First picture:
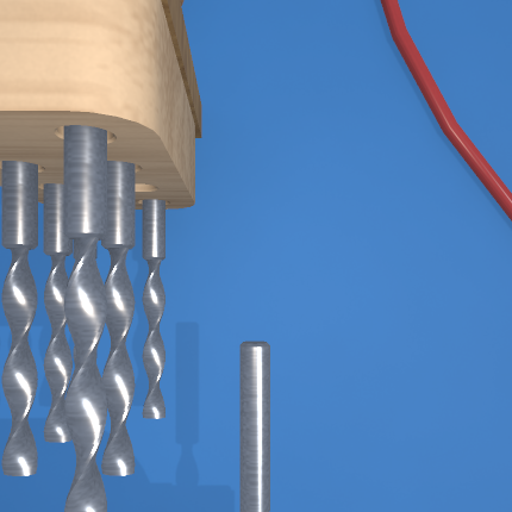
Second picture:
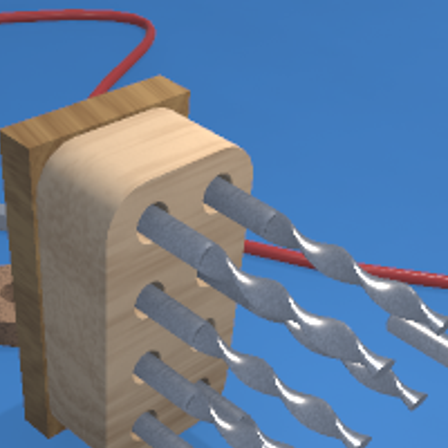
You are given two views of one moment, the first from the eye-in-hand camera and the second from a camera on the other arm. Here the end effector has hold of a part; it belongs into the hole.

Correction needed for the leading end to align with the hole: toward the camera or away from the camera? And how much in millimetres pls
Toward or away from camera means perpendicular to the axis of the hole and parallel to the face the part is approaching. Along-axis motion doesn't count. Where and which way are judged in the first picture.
Away, 16.4 mm

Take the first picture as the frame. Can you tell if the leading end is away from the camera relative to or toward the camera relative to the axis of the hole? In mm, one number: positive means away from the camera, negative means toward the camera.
-16.4
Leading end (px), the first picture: (254, 342)
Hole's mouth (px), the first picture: (139, 187)
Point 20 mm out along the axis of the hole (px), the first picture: (139, 266)
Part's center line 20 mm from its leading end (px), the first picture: (254, 431)
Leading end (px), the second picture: (392, 318)
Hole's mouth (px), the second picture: (203, 334)
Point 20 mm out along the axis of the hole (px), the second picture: (259, 372)
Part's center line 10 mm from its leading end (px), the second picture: (425, 337)
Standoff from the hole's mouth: 37.5 mm
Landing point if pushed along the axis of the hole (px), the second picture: (282, 252)
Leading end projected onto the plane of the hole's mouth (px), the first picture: (254, 175)

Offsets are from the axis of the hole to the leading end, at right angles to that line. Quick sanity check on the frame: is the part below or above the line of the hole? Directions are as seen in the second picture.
Above

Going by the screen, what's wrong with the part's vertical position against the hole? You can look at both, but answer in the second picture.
It's high
